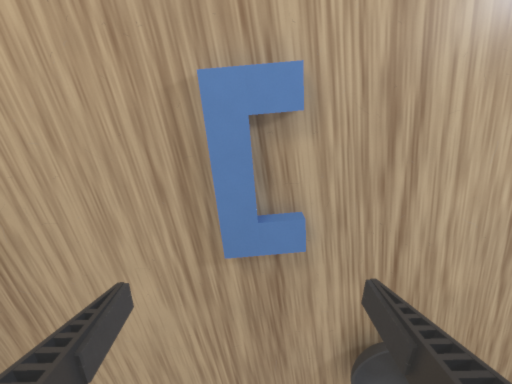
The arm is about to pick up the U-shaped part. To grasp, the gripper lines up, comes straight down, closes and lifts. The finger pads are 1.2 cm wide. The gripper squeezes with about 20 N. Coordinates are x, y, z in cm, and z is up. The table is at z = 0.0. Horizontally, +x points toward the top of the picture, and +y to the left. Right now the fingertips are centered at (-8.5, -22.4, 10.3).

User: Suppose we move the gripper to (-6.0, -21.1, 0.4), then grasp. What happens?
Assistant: It's held firmly, and lifts cleanly.

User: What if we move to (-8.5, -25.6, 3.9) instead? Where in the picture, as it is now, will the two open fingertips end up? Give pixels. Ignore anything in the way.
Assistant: (226, 221) and (367, 220)

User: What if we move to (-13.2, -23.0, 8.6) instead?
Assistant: (172, 342) and (346, 338)

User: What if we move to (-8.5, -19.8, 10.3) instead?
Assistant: (63, 296) and (298, 292)
